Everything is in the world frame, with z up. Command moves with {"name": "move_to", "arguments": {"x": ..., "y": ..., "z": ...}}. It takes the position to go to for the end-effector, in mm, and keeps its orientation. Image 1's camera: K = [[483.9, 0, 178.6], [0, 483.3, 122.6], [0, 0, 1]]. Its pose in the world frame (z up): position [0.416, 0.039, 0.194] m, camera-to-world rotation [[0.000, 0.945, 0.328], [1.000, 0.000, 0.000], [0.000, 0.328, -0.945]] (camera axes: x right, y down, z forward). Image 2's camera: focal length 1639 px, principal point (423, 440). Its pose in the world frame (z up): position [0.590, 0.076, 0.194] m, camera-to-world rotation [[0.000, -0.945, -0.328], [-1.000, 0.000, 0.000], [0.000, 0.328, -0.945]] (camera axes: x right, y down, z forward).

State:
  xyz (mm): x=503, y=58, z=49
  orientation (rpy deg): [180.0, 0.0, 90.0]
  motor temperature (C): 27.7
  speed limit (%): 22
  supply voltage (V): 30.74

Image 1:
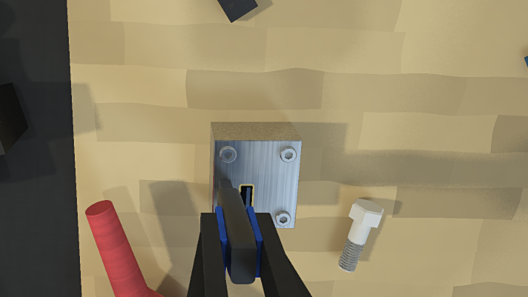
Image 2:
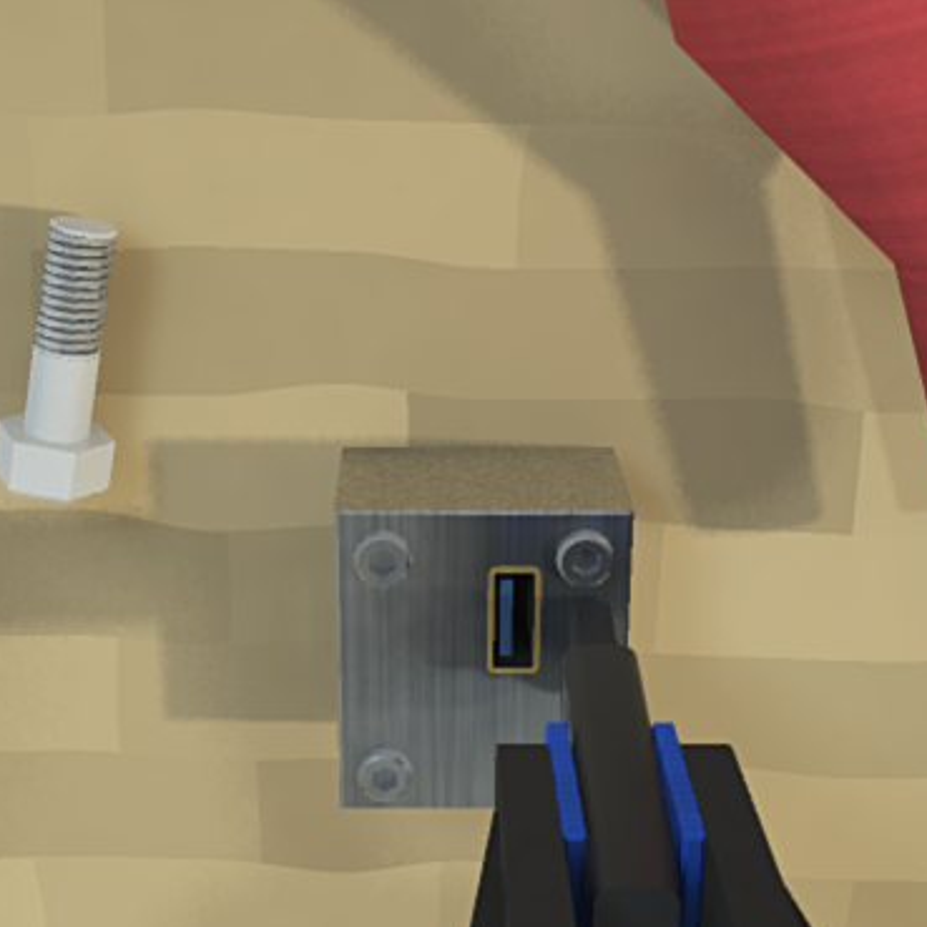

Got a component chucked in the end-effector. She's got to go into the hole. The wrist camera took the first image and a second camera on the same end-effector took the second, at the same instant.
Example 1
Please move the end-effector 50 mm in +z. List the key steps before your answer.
Now at x=503, y=58, z=49
Move by x=0, y=0, z=50
x: 503 + 0 = 503
y: 58 + 0 = 58
z: 49 + 50 = 99
Answer: {"name": "move_to", "arguments": {"x": 503, "y": 58, "z": 99}}
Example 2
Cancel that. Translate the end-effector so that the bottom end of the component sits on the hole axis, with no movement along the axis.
{"name": "move_to", "arguments": {"x": 506, "y": 67, "z": 49}}
